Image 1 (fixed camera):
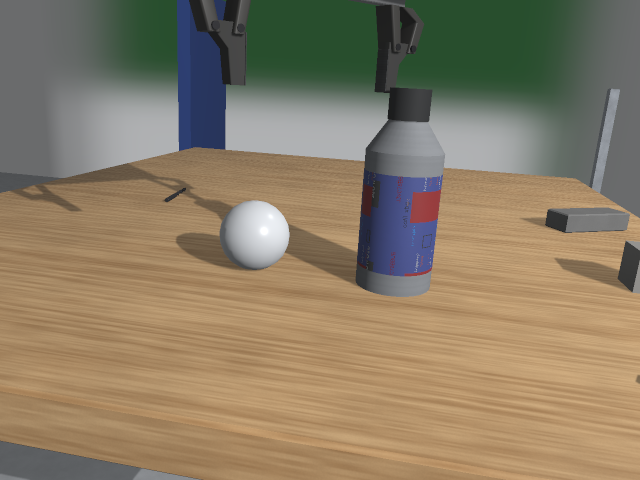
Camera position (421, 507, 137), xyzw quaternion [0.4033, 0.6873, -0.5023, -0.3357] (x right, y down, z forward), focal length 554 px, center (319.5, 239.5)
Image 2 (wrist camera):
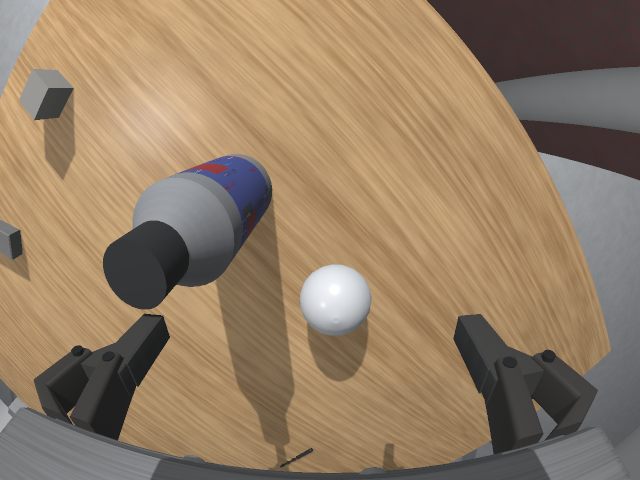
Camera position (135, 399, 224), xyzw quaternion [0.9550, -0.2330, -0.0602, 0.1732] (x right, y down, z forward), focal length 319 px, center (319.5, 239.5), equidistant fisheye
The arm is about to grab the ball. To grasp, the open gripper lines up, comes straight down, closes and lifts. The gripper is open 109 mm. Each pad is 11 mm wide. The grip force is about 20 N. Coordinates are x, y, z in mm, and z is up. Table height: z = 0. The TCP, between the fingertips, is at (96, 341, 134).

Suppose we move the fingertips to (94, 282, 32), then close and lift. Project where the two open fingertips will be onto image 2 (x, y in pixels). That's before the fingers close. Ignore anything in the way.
(278, 305) and (428, 302)

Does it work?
Yes

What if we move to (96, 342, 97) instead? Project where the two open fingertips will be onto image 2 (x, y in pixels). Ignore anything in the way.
(197, 279) and (428, 278)

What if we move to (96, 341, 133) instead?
(168, 324) and (454, 325)
